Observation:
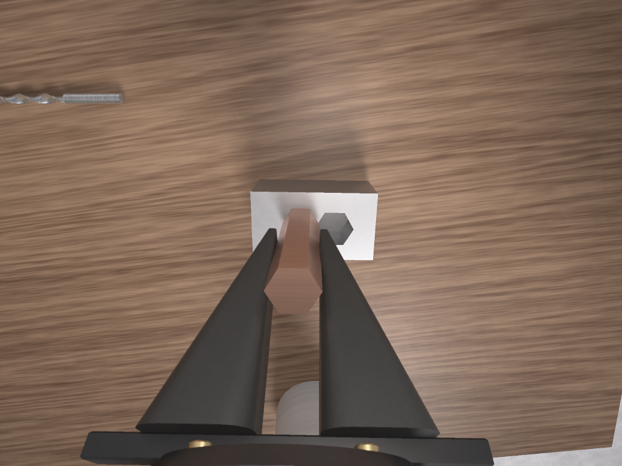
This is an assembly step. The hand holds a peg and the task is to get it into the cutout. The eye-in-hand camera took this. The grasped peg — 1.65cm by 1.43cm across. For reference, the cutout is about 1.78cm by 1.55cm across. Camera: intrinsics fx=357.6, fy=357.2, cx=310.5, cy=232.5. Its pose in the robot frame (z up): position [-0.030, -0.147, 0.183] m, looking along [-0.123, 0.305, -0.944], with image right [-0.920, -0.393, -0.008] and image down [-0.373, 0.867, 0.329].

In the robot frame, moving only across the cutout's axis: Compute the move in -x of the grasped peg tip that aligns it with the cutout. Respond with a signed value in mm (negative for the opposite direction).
15.0
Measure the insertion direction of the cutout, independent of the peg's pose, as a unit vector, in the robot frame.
[0.00, 0.00, -1.00]
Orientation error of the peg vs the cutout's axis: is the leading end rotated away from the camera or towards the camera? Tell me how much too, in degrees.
0 degrees
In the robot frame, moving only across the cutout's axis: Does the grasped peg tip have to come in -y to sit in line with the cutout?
yes
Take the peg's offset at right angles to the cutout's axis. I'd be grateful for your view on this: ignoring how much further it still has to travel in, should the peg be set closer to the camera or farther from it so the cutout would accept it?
farther
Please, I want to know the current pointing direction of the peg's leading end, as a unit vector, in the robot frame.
[0.00, 0.00, -1.00]
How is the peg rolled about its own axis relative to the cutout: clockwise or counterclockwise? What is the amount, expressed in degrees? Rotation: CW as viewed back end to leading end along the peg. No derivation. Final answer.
0 degrees
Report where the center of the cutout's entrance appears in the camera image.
(334, 229)
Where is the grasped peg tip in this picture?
(300, 224)
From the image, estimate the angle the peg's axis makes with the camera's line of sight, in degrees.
18 degrees
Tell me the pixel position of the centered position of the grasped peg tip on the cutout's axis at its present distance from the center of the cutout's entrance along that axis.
(334, 230)
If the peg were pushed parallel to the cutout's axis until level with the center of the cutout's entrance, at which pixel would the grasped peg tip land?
(300, 222)
